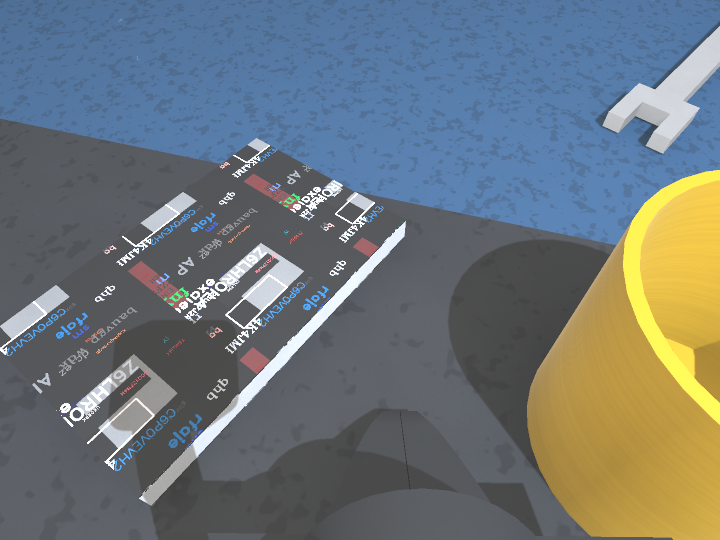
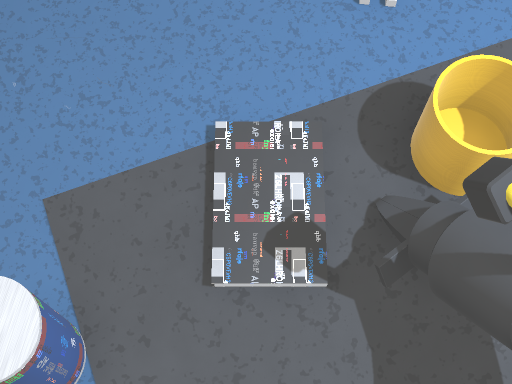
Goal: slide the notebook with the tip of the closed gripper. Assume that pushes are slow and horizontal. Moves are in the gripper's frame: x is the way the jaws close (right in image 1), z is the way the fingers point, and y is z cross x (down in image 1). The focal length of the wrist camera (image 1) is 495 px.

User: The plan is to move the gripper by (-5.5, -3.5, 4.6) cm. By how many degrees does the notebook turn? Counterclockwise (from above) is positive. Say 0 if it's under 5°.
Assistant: 10

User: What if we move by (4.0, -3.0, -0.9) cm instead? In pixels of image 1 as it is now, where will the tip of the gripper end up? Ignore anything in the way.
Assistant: (535, 346)

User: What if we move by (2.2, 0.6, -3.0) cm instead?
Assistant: (485, 497)
